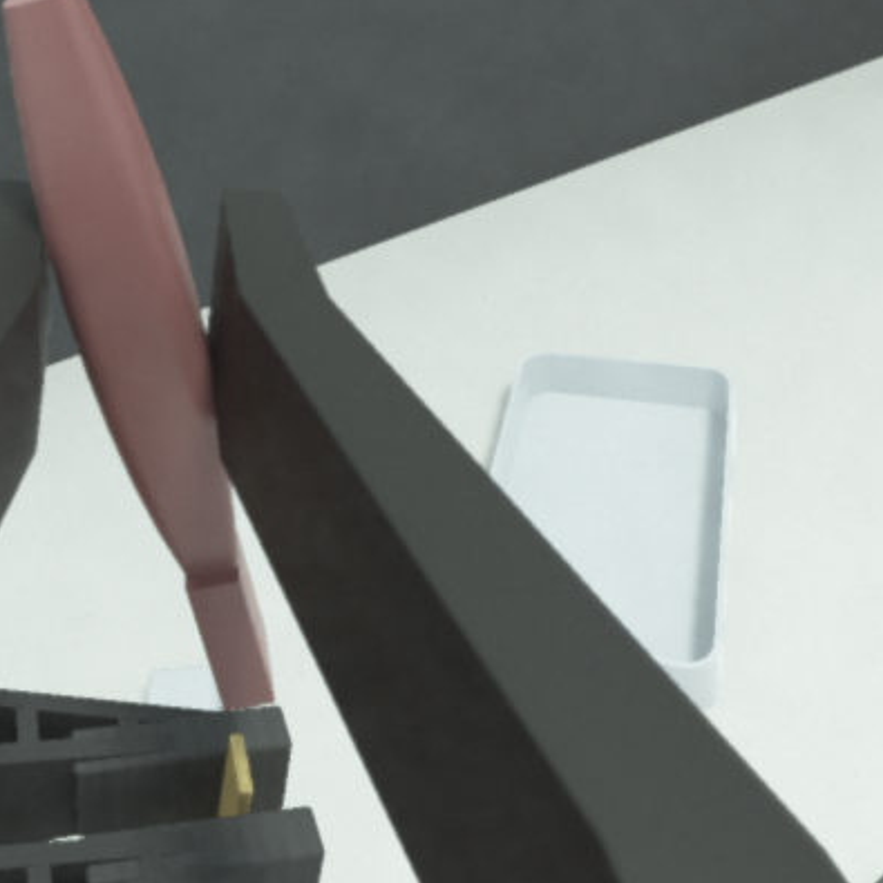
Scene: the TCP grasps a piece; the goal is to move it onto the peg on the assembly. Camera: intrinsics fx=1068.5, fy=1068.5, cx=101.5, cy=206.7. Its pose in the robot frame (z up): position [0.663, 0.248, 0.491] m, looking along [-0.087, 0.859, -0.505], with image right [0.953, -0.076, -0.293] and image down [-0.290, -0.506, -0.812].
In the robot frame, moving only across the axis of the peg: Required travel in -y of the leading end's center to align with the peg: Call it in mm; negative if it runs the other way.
+3.5

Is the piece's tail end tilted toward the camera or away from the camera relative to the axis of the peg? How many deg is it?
away, 3°

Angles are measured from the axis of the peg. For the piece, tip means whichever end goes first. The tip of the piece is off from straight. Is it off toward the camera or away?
toward

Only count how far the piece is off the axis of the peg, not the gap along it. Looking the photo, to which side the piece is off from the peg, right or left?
Left

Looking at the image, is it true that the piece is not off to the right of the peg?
Yes

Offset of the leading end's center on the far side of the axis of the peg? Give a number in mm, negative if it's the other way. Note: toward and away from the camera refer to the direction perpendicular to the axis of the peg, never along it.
+3.2

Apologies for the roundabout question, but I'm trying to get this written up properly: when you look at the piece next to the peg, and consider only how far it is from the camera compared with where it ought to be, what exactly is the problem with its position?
It's too far from the camera

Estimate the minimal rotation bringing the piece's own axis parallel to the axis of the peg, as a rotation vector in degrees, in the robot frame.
[8, 17, -3]

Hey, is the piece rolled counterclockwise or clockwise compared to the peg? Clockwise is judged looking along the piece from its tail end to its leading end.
clockwise

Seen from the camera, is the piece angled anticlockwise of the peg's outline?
No

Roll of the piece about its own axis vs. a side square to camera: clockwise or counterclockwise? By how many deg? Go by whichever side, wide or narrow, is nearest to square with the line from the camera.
clockwise, 8°

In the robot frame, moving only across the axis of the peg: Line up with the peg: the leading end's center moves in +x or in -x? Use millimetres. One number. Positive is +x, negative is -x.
+0.3

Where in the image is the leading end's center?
[245, 667]

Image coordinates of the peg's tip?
[241, 760]

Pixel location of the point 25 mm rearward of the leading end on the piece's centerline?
[201, 523]

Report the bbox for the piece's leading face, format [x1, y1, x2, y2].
[217, 625, 276, 713]

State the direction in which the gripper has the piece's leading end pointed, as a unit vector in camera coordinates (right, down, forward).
[0.27, 0.89, 0.37]

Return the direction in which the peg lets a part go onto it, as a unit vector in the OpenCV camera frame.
[-0.04, 0.86, 0.51]

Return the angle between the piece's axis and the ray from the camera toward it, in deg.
44°

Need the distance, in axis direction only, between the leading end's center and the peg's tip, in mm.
15.4 mm

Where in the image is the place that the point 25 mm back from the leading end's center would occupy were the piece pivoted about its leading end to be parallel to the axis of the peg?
[266, 536]

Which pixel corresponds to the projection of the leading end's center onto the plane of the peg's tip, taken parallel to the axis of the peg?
[234, 737]
